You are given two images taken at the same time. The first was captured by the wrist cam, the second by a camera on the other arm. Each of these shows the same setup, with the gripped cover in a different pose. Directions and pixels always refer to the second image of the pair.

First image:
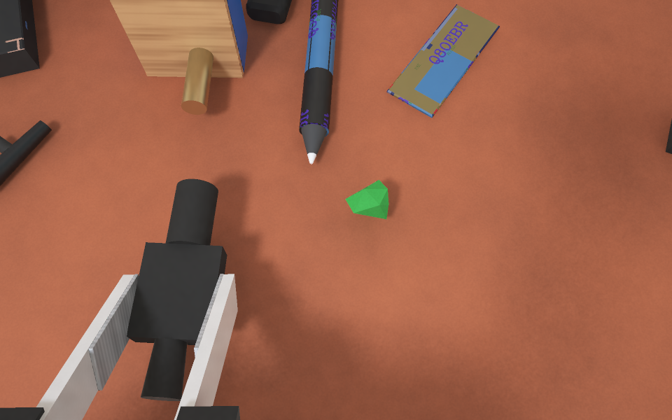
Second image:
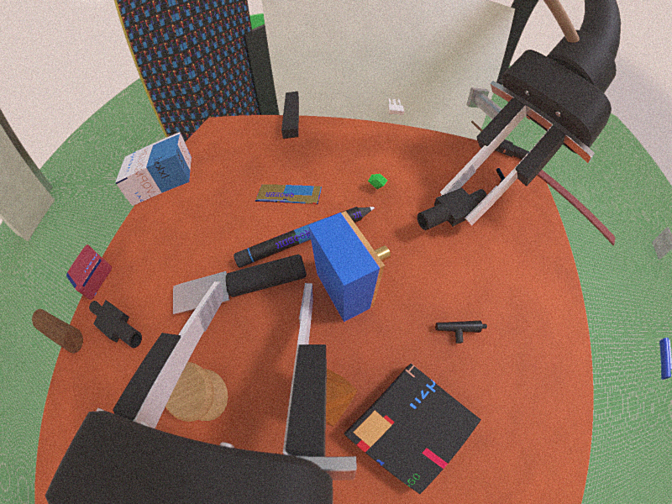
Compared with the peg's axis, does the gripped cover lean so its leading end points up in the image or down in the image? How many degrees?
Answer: Up, 1.2°
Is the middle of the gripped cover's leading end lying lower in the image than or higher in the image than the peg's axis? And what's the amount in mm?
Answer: Higher, 9.1 mm
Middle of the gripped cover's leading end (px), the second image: [422, 221]
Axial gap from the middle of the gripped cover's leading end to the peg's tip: 39.2 mm

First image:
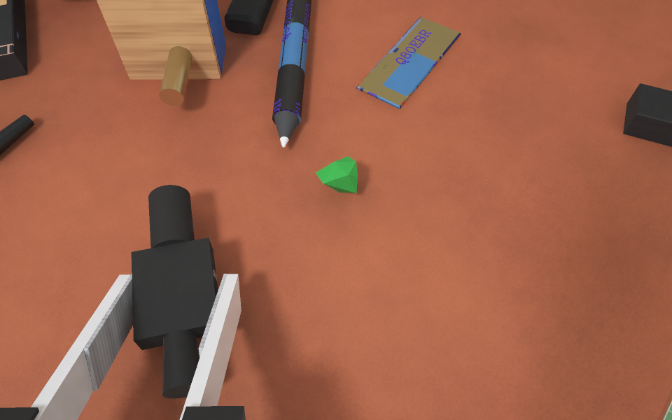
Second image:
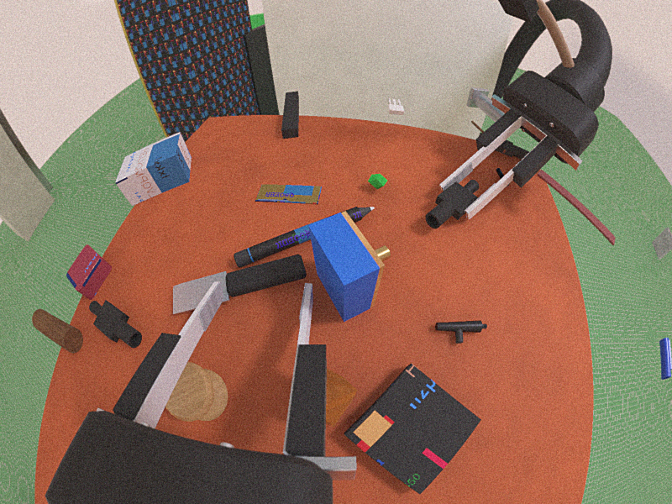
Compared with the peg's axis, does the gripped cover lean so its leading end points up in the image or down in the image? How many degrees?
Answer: Down, 11.1°
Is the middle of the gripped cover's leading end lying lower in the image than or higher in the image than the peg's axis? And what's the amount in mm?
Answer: Higher, 6.2 mm
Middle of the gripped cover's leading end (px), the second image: [432, 221]
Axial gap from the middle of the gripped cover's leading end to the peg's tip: 51.6 mm

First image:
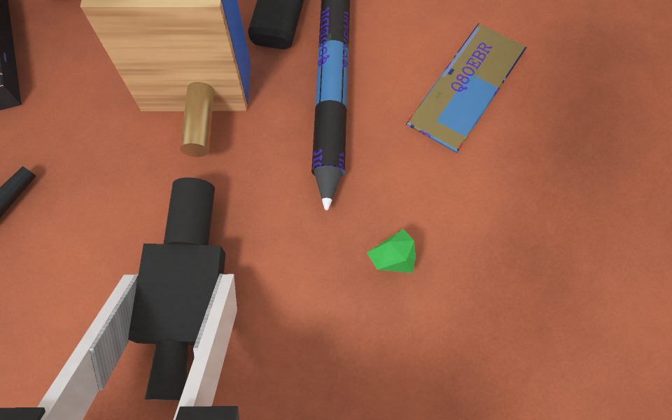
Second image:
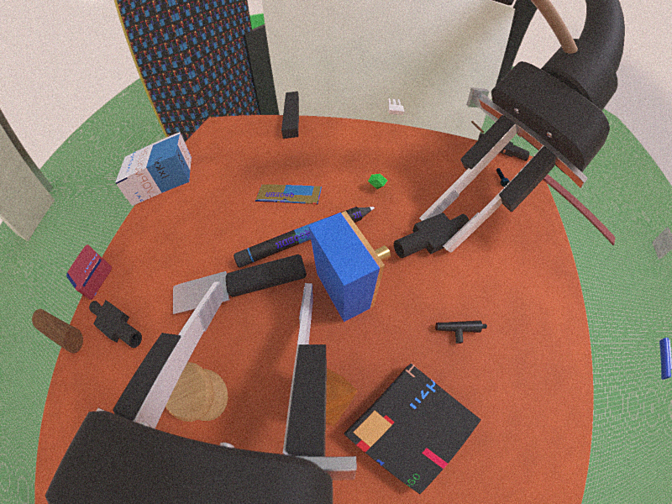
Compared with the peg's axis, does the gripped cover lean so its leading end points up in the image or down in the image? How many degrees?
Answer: Up, 2.5°
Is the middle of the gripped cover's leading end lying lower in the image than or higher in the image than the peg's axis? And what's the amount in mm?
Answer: Lower, 2.4 mm
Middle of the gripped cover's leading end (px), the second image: [398, 249]
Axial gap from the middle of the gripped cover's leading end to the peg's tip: 12.0 mm

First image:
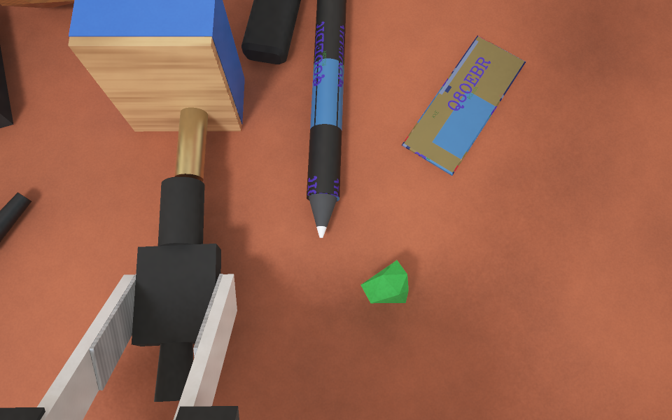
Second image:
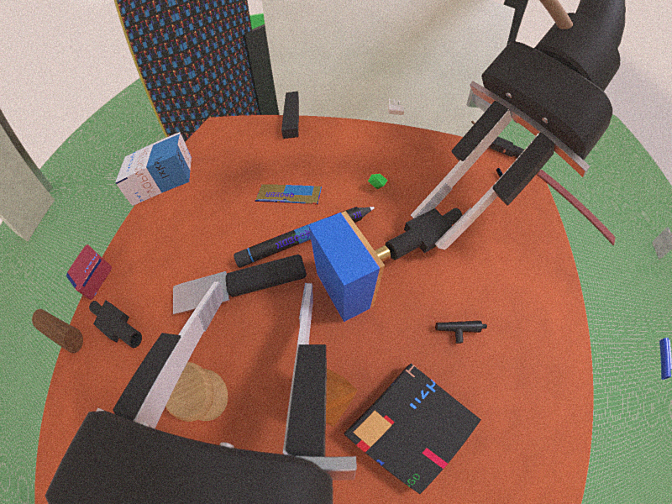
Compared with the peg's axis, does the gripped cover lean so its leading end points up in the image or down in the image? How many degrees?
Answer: Down, 2.1°
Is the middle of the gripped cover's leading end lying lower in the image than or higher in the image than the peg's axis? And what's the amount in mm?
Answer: Lower, 0.8 mm
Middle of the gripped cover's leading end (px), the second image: [390, 251]
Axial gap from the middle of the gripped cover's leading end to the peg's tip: 2.5 mm
